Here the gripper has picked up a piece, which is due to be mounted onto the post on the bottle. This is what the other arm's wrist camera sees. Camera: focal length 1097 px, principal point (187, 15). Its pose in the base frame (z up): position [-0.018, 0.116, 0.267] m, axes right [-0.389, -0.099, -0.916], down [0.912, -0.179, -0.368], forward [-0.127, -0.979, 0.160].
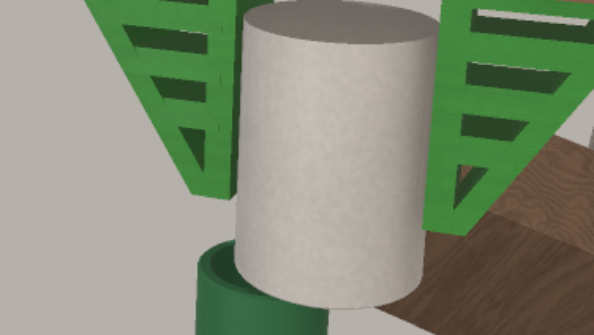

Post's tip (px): (264, 265)
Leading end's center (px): (327, 266)
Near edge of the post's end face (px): (260, 296)
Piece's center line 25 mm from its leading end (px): (339, 45)
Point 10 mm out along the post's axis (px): (269, 180)
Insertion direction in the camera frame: [-0.03, 0.97, 0.23]
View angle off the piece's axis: 65°

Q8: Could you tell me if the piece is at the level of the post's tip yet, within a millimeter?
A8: Yes
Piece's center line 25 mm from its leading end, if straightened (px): (342, 45)
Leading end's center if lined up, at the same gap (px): (264, 261)

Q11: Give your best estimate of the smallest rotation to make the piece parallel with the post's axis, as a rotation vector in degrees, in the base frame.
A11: [0, -1, 0]

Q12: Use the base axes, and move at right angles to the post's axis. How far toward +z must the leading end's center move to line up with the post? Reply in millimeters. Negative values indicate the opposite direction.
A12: 6.5

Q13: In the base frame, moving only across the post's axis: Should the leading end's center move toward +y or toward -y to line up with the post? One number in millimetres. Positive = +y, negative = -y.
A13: 0.2

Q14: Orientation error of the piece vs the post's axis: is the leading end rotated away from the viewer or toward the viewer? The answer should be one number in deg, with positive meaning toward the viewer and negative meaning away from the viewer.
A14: 0

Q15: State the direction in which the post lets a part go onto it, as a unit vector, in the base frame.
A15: [0.87, -0.40, -0.29]

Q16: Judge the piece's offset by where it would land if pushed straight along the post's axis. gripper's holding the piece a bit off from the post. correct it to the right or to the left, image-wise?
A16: to the left

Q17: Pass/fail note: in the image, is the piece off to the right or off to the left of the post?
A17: Off to the right
